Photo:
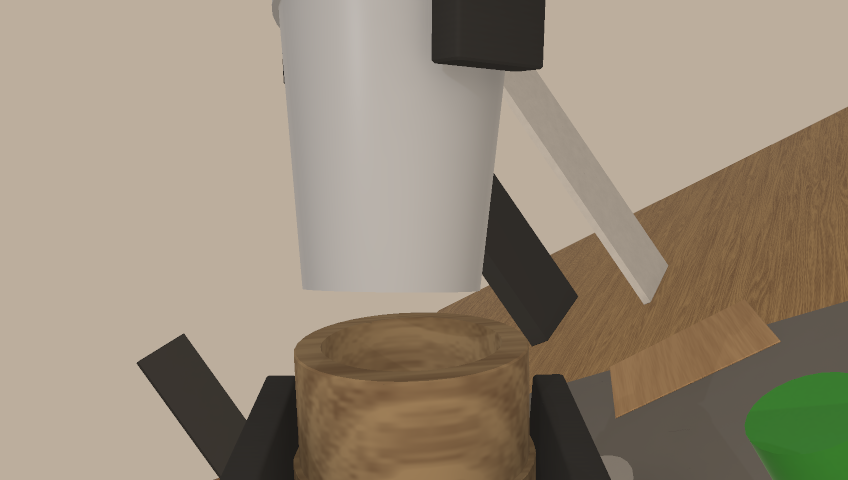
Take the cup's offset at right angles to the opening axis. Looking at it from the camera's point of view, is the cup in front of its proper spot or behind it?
front

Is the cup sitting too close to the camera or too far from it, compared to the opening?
Too close

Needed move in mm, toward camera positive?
-7.4 mm

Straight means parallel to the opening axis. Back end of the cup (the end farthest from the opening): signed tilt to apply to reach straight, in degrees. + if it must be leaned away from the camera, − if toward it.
-10°

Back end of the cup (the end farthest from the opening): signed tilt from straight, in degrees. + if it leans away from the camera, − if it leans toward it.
10°

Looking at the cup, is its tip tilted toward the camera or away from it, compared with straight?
toward

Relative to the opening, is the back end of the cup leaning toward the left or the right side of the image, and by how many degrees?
Toward the right side, 3 degrees

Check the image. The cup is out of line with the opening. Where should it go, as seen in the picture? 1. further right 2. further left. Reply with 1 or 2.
1

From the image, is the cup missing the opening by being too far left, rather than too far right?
Yes

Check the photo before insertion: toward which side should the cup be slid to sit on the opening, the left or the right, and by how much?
The right, 4.4 mm
